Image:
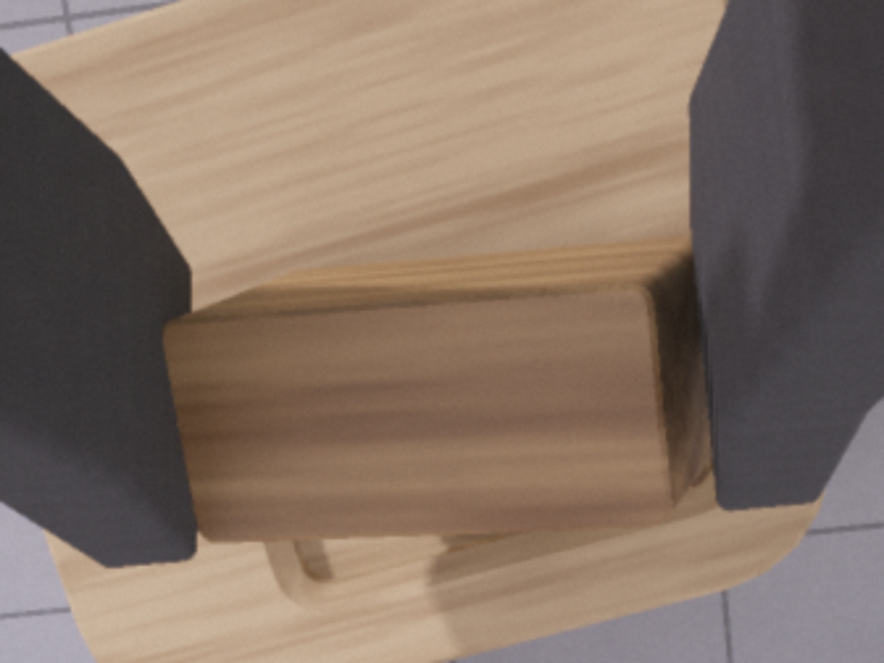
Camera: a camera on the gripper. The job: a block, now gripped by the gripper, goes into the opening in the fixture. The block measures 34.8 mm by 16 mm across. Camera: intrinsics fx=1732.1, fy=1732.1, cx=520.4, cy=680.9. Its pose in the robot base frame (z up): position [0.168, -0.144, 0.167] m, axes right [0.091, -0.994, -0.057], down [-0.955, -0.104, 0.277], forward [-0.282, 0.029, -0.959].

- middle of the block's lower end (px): x=502, y=356
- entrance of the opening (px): x=480, y=438
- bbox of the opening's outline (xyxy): [238, 271, 721, 596]
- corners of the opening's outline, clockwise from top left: x=238, y=392, x=667, y=271, x=721, y=484, x=304, y=596
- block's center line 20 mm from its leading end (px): x=419, y=414
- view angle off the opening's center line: 9 deg
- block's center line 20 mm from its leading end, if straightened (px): x=482, y=385
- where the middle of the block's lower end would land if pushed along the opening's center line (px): x=507, y=348
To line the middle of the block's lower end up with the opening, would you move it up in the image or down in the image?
down
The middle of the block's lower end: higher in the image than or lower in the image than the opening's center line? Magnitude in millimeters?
higher, 7.4 mm
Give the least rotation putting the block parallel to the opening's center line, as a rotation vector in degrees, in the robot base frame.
[12, 7, 0]
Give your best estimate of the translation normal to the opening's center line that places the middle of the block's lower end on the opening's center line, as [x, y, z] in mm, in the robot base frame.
[-7.6, 1.6, 0.0]
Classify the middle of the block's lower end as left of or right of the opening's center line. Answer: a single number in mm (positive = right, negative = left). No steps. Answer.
2.3
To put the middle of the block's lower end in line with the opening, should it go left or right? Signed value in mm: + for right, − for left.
-2.3
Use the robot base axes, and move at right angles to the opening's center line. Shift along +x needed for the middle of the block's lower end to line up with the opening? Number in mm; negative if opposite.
-7.6
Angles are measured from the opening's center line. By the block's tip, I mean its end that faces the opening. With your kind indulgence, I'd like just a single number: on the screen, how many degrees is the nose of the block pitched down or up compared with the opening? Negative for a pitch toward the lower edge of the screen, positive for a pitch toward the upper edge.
+6°
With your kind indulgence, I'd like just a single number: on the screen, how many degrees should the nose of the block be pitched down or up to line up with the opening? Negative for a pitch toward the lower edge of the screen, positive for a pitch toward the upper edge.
-6°
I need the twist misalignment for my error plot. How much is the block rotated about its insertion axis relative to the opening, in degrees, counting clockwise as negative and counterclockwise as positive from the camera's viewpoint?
-10°
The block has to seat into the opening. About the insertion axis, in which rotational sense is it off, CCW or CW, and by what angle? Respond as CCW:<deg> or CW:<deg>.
CW:10
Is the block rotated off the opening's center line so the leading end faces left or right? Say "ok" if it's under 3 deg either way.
right
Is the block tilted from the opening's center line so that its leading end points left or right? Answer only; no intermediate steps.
right
